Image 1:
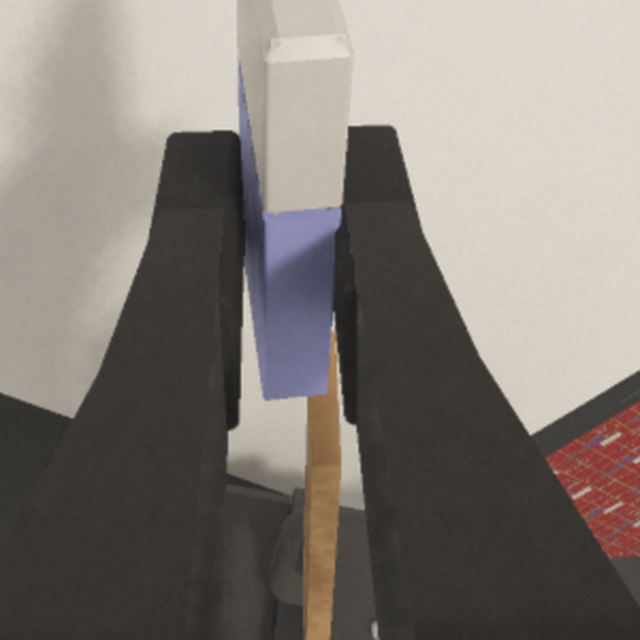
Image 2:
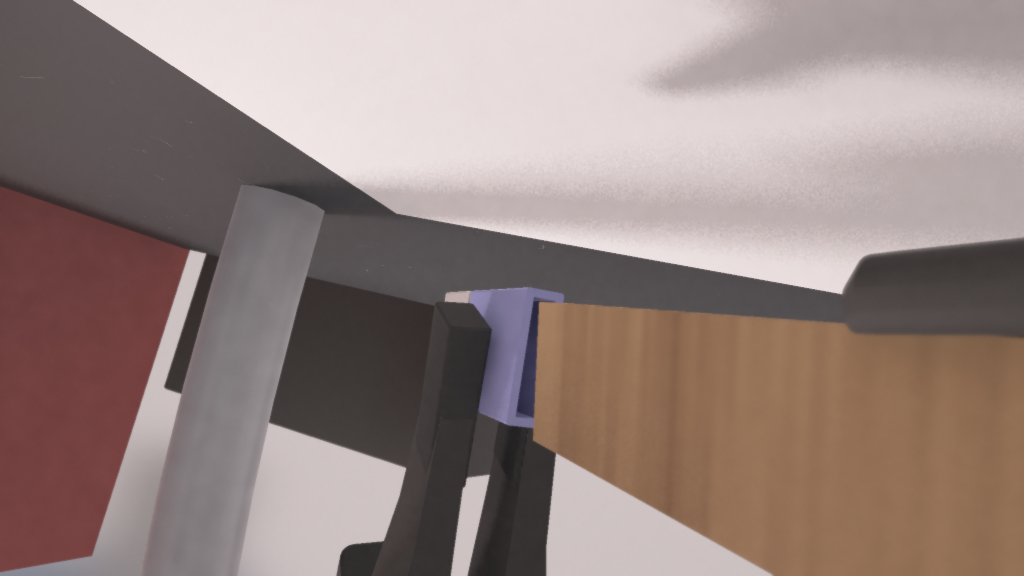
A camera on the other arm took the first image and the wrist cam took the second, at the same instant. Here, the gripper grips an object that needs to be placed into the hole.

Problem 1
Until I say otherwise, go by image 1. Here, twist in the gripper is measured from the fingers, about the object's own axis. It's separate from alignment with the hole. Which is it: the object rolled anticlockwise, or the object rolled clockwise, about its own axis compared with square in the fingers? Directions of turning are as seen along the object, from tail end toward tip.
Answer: Clockwise
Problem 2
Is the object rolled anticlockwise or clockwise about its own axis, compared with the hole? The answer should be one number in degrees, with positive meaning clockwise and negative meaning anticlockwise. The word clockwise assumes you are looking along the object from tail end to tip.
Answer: -8
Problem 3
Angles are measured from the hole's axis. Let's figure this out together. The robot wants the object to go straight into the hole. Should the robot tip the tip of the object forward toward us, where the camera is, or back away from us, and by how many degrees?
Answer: Forward toward us, 2 degrees.
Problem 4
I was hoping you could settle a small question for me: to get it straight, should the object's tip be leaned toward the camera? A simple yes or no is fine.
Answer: Yes
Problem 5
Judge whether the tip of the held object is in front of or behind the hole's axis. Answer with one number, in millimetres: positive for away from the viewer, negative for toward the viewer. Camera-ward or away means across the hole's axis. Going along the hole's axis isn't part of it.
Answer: -0.4
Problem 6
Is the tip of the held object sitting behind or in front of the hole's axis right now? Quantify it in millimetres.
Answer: In front, 0.4 mm
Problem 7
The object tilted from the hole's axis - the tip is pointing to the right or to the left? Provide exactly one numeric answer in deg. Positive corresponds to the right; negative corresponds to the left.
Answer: -1
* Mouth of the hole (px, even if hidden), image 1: [281, 310]
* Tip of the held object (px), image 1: [324, 394]
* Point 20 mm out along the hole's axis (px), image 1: [279, 390]
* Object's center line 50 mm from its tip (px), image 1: [317, 555]
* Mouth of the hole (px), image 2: [535, 358]
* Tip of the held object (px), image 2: [547, 370]
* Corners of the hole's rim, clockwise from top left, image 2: [533, 296], [555, 300], [537, 419], [515, 417]
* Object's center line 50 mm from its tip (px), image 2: [748, 432]
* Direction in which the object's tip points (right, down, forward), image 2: [-0.34, -0.01, 0.94]
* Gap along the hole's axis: 19.7 mm
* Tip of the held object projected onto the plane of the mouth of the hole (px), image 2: [504, 362]
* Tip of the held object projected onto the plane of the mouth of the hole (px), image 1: [330, 315]
